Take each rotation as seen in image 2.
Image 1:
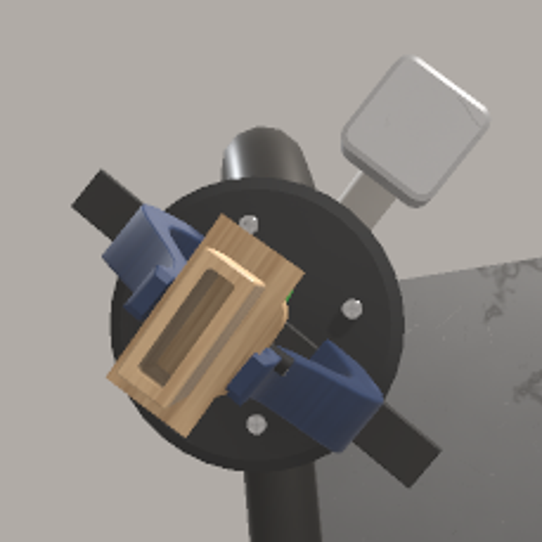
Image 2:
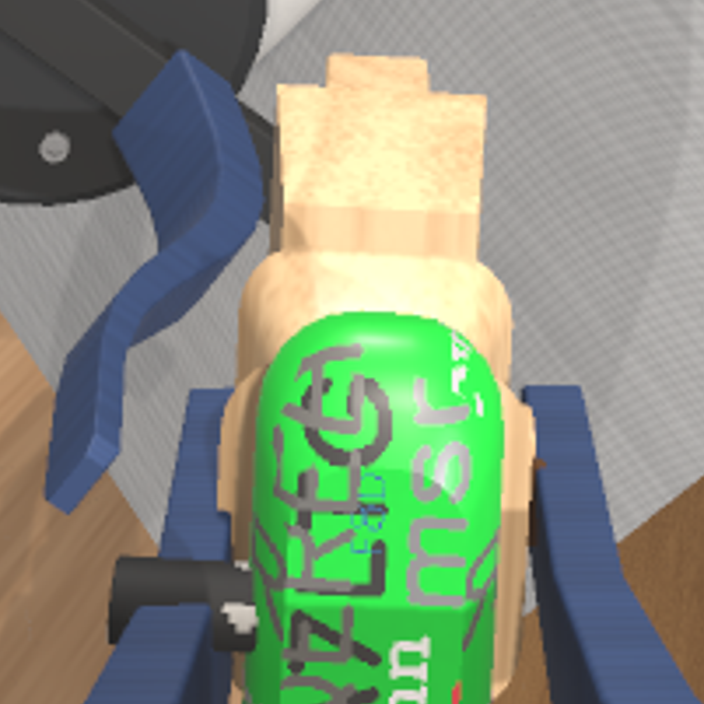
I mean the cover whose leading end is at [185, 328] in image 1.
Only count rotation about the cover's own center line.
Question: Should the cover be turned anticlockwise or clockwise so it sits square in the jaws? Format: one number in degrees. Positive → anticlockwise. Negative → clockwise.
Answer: 3.7
